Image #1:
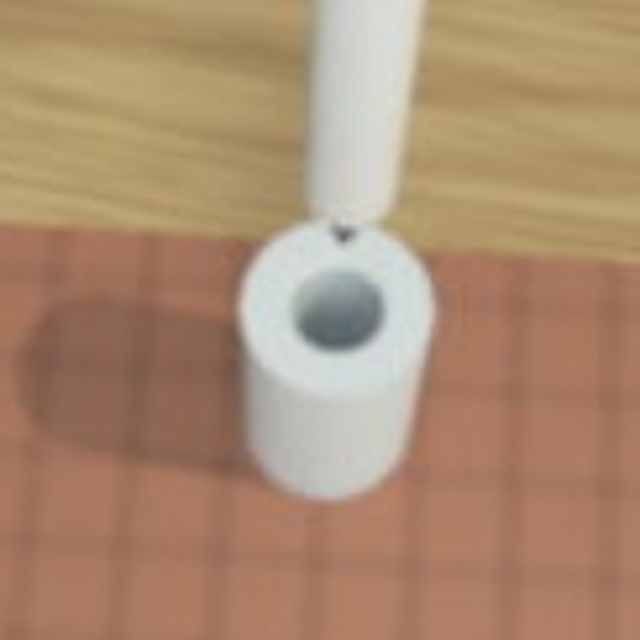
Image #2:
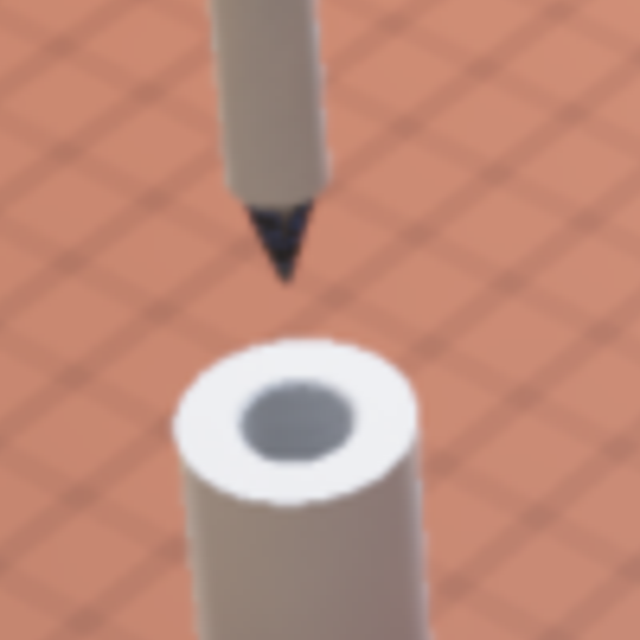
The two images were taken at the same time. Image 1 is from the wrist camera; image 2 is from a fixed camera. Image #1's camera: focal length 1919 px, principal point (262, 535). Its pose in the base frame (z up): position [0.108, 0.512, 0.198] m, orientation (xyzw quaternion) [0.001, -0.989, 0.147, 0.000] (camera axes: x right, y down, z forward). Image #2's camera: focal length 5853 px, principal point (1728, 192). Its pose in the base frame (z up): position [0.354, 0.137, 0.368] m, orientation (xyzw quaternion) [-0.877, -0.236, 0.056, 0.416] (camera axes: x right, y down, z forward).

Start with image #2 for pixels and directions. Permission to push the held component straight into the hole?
Yes. It's lined up and straight, so guide it straight in.
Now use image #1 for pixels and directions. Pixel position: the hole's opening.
(337, 307)
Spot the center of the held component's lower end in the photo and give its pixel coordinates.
(343, 242)
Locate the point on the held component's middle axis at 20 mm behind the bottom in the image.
(353, 145)
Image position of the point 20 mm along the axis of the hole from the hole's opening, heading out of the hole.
(344, 224)
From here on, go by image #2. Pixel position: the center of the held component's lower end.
(286, 283)
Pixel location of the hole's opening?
(296, 420)
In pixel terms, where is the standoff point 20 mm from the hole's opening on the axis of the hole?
(282, 249)
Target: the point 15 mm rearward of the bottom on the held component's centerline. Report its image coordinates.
(275, 150)
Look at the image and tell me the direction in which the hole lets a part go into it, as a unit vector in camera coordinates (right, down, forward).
[-0.10, 0.76, 0.65]
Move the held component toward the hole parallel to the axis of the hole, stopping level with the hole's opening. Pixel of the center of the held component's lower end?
(297, 419)
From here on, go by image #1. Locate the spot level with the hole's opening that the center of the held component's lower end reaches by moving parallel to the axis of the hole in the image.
(337, 308)
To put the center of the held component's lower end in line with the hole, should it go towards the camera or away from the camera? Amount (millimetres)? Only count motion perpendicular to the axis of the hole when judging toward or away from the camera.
0.1 mm away
